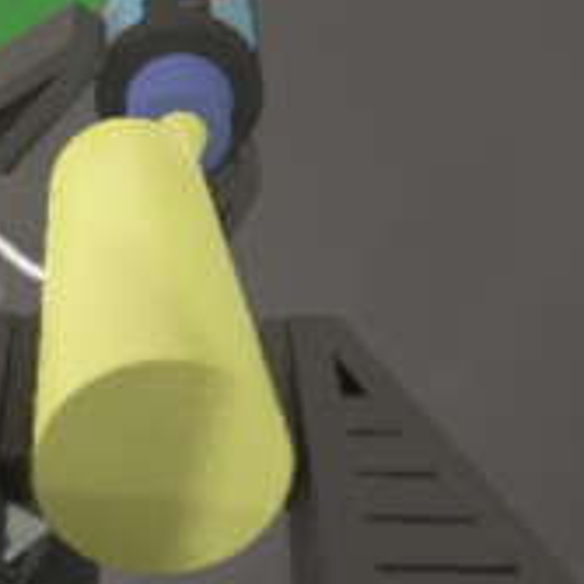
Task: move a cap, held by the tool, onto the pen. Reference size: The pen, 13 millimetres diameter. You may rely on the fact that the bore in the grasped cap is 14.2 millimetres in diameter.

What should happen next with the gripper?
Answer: Tilt the cap's back end 4.0 degrees left and 15.7 degrees to the far side, pivoting on its leading end. Move the cap 6 mm right and 3 mm to the near side. Then push it straight on.
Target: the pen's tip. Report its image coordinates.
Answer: [180, 161]
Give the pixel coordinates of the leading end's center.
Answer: [127, 192]
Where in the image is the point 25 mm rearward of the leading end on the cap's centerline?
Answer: [138, 284]
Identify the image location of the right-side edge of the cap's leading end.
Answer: [203, 190]
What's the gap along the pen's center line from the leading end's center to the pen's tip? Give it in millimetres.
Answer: 3 mm
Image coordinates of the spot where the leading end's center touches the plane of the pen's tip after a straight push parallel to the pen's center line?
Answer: [127, 179]
